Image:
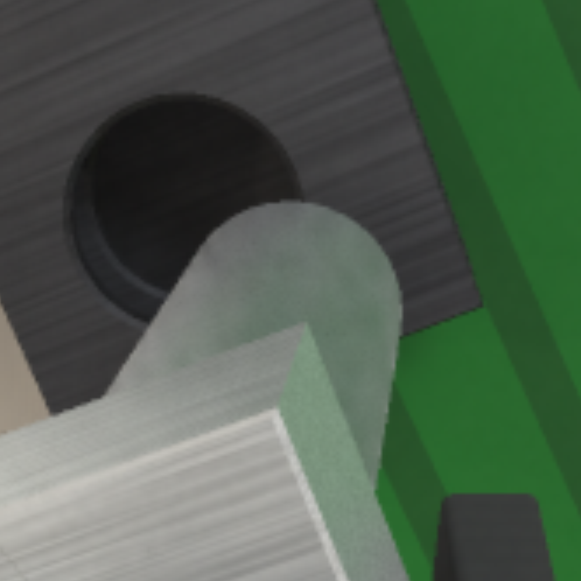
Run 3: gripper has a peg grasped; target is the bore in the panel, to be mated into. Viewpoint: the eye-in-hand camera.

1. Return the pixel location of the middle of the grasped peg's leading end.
[290, 313]
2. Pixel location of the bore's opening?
[183, 218]
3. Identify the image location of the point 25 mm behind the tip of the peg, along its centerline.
[269, 367]
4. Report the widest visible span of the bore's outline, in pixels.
232
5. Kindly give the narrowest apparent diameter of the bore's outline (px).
226
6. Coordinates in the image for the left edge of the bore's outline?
[69, 217]
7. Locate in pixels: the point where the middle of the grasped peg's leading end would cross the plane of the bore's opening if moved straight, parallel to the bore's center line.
[294, 287]
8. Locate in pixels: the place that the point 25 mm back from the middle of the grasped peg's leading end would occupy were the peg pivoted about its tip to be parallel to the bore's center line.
[283, 360]
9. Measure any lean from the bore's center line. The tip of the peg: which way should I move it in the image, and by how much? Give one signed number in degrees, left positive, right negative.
3.6°
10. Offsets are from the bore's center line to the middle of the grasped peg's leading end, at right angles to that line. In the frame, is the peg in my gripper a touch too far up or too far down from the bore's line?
down
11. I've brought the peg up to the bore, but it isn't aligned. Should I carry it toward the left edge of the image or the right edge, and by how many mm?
The left edge, 14.8 mm
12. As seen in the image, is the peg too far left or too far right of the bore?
Too far right
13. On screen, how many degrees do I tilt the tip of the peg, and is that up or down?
1.9°, down
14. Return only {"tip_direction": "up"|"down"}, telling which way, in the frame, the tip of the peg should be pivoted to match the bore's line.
{"tip_direction": "down"}
